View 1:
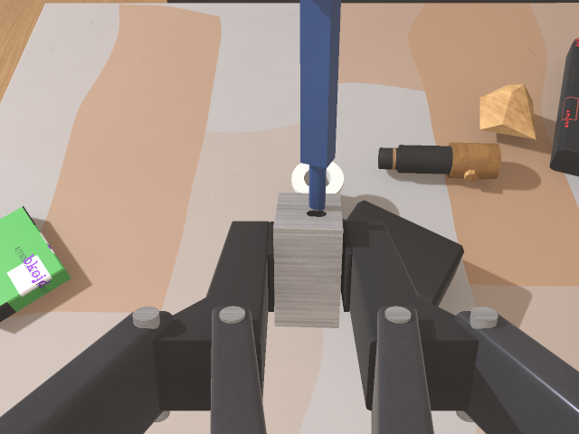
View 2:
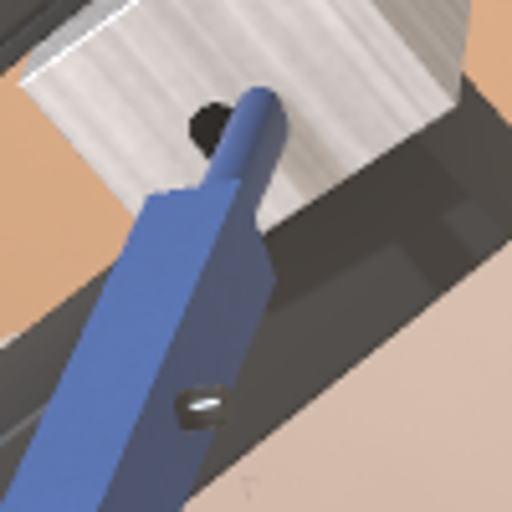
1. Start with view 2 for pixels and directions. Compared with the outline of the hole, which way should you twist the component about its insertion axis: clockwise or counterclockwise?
Twist it counterclockwise.

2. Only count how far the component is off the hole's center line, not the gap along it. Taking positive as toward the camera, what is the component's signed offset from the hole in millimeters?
+2.1 mm

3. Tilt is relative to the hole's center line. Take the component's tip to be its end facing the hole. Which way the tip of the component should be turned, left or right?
It should be turned to the left.

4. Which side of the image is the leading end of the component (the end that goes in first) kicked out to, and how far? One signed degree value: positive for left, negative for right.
-5°

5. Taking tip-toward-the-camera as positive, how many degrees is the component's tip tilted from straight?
6 degrees

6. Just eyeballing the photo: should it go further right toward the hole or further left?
It should go further left.

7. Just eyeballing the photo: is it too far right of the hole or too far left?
It's too far right.

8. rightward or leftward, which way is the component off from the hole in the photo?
rightward
